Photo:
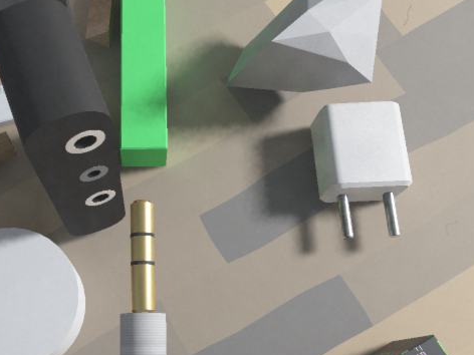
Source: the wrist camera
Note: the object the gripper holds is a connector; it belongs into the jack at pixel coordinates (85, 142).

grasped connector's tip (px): (142, 201)
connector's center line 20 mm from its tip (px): (142, 275)
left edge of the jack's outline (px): (74, 146)
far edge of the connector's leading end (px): (142, 204)
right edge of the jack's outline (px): (96, 137)
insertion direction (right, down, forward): [-0.34, -0.91, 0.23]
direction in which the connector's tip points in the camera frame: [0.00, -0.99, 0.17]
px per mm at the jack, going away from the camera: 1.7
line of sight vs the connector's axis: 74°
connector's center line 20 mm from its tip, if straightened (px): (168, 270)
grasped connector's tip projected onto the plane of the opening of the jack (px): (114, 131)
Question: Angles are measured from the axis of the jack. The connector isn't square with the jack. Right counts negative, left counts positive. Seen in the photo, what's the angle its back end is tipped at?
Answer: 20°
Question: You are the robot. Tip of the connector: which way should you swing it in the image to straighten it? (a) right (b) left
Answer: b
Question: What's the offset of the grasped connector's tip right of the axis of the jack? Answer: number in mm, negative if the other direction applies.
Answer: 8.6
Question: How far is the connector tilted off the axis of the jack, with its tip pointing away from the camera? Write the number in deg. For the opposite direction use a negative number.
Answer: -2
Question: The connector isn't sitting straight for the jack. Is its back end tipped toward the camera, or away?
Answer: Away
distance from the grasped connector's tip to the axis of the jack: 8.6 mm
